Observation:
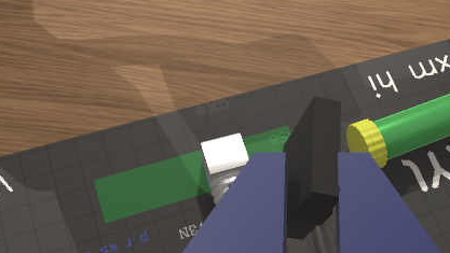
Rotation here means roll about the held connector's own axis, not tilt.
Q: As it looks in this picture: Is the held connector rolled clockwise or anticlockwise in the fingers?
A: Clockwise
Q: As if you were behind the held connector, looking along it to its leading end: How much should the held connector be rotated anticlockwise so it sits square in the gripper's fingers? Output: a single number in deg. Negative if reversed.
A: 19
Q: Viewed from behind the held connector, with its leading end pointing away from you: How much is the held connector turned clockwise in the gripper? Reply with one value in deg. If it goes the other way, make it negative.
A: 19
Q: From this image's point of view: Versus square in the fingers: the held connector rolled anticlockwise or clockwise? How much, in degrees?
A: 19 deg clockwise
